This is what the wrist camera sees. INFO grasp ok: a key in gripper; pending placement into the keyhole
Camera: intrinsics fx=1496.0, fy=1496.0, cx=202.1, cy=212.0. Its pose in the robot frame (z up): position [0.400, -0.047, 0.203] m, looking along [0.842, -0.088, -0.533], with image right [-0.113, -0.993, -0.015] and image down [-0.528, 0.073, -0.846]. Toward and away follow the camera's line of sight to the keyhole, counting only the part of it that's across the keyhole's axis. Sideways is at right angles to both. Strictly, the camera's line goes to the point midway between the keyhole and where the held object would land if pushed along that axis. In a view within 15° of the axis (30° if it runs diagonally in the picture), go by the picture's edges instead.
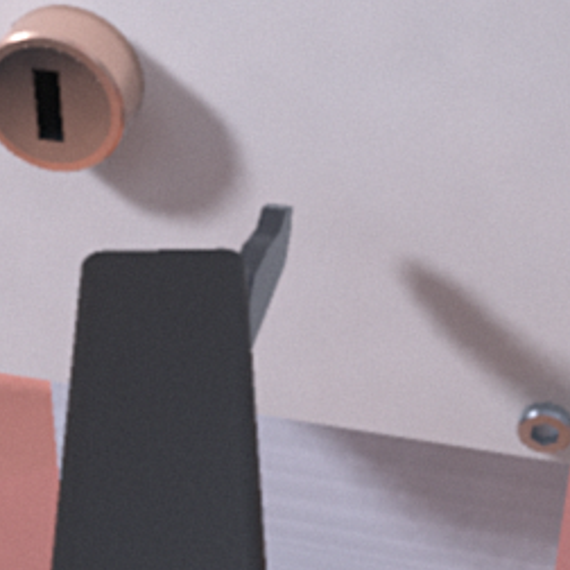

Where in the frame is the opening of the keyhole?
(48,105)
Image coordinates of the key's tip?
(280,214)
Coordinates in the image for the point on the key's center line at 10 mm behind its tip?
(259,265)
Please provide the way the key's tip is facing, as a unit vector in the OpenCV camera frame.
[0.26, -0.52, 0.82]
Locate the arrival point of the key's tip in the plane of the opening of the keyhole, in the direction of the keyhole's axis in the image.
(282,208)
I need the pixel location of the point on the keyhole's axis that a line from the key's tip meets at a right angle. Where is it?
(45,110)
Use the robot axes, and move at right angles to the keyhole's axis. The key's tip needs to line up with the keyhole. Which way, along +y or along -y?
+y
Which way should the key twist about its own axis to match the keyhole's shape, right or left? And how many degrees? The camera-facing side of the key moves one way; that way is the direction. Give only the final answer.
0°
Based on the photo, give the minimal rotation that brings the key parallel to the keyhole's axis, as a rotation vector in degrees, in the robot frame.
[0, 0, 0]
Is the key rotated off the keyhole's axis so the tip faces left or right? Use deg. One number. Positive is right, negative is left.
0
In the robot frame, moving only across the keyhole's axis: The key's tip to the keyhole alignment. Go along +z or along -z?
+z
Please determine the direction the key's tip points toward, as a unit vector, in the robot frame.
[0.93, -0.37, 0.00]
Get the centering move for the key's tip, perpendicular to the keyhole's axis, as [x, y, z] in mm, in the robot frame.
[9.5, 24.3, 9.4]
